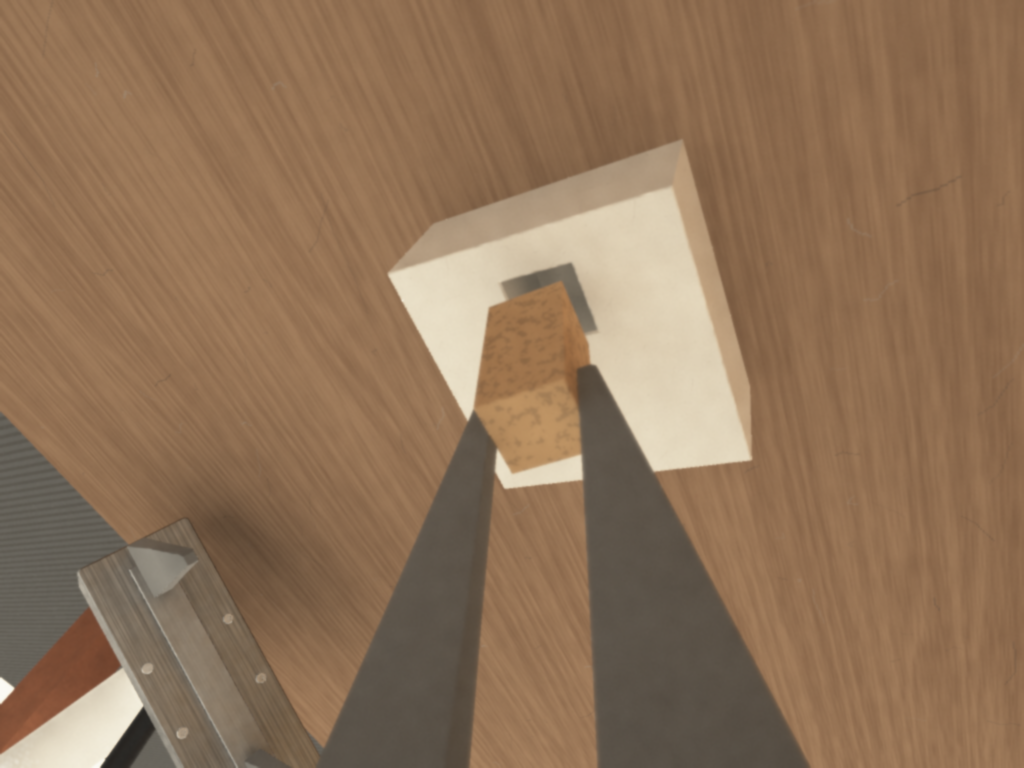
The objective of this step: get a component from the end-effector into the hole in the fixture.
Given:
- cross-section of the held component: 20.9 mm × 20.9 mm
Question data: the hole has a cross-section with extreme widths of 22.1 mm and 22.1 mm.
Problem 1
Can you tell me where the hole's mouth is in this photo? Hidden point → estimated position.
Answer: (548, 307)

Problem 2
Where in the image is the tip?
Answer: (539, 325)

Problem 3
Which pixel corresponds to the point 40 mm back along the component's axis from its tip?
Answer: (537, 416)

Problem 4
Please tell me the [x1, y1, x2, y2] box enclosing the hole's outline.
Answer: [500, 263, 597, 346]

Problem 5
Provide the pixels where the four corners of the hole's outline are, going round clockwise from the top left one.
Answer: (500, 283), (571, 263), (597, 331), (528, 346)

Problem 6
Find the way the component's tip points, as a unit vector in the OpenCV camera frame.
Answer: [0.05, -0.59, 0.81]

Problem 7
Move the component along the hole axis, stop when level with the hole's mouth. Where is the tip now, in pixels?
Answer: (548, 306)

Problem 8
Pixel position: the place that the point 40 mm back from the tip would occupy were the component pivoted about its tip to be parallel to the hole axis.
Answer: (497, 415)

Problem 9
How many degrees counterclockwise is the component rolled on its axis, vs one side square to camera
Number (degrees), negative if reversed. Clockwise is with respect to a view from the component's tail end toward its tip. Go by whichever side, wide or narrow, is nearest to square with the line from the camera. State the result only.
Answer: +23.2

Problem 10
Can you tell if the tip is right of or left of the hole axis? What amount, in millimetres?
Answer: 0 mm

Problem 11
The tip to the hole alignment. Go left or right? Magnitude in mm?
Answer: 0 mm

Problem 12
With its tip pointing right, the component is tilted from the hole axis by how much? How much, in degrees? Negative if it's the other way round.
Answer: -11.7

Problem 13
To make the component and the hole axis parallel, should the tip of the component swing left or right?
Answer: right

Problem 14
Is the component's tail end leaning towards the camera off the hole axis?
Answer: yes
